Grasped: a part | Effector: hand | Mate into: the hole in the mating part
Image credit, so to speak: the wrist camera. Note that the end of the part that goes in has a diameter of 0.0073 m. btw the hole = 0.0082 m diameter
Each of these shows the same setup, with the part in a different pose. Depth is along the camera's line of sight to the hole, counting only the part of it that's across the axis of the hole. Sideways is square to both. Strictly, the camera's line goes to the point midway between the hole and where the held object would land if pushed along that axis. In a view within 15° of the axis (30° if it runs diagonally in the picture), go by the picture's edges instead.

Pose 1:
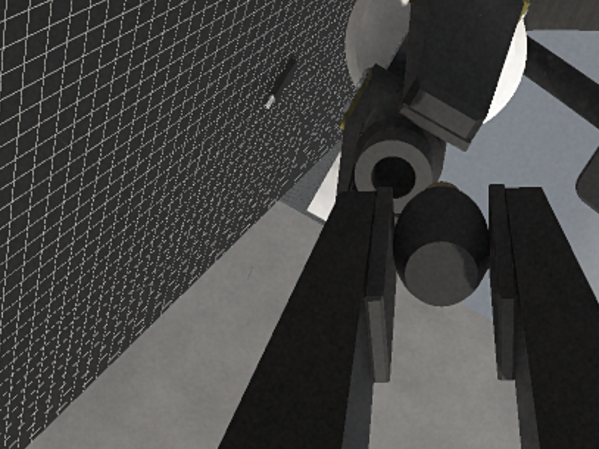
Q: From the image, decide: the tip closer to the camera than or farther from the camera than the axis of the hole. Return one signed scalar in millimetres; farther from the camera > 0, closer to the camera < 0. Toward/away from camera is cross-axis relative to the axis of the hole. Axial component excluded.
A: -2.6
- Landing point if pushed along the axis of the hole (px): [445, 175]

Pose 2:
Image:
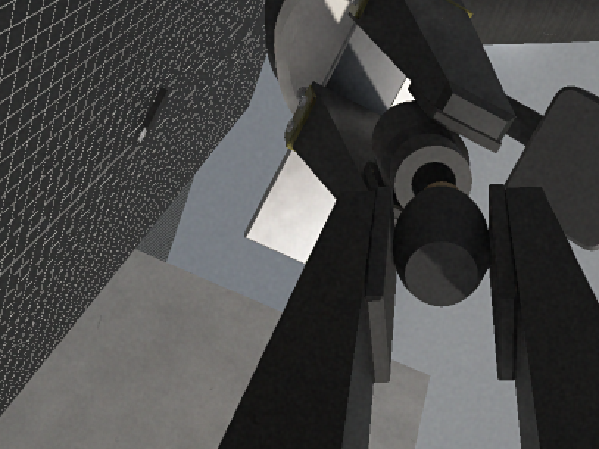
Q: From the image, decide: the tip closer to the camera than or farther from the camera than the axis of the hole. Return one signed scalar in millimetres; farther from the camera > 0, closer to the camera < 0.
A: -1.3
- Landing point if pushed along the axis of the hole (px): [430, 177]

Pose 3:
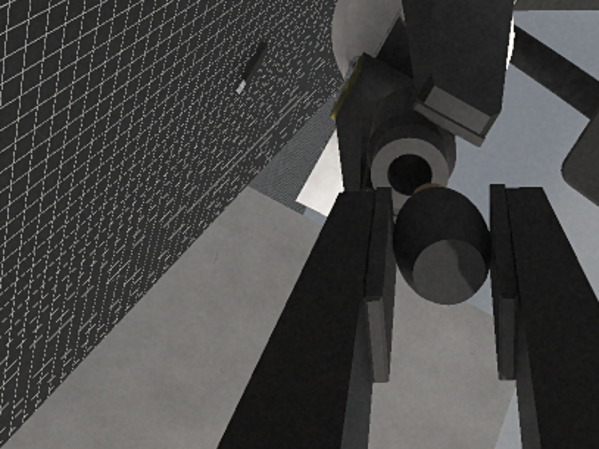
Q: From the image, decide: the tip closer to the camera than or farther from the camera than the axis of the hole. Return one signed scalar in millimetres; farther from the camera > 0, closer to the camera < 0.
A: -0.6
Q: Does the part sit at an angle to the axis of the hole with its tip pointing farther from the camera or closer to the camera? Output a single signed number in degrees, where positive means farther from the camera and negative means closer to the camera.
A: 3
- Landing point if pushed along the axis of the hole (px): [431, 173]
